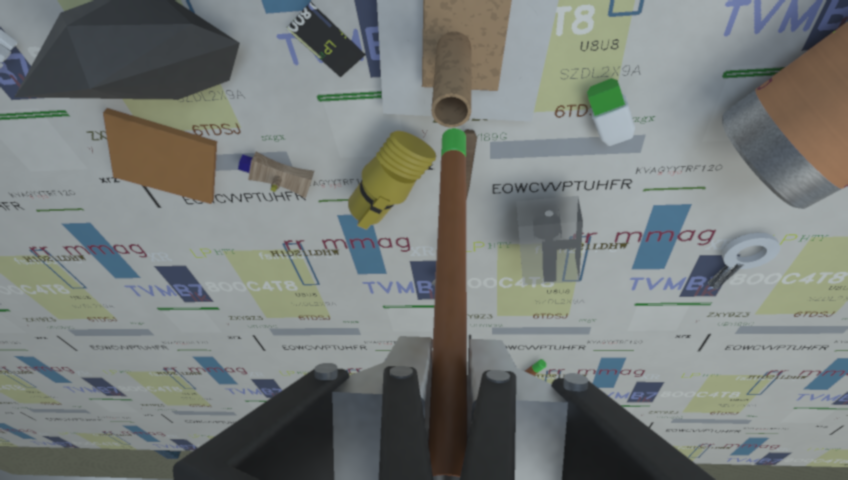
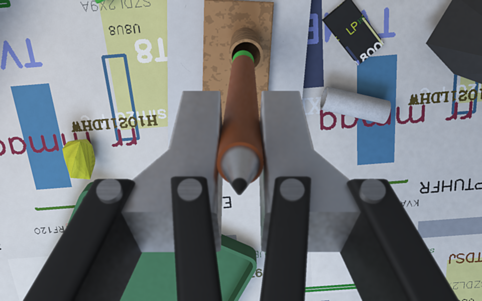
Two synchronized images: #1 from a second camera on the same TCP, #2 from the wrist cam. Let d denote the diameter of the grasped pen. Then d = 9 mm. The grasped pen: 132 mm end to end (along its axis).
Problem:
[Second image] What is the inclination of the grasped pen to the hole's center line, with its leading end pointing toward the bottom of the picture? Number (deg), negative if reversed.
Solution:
0
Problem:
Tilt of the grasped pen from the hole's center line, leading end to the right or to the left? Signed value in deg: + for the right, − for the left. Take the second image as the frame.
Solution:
1
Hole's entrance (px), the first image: [451, 111]
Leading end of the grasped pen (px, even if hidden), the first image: [453, 136]
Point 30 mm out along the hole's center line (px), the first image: [449, 162]
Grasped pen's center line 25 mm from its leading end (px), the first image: [453, 182]
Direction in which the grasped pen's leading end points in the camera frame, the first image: [0.05, -0.77, 0.64]
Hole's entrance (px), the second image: [246, 56]
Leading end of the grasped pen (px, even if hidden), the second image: [243, 60]
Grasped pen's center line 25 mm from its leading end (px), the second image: [242, 71]
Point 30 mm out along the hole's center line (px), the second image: [246, 68]
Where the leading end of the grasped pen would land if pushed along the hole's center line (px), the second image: [243, 55]
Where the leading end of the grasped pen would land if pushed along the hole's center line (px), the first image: [454, 112]
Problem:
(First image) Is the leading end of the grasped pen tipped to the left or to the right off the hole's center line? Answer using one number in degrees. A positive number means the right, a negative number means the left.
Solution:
-1
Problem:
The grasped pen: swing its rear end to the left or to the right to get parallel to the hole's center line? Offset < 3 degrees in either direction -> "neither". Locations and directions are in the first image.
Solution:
neither
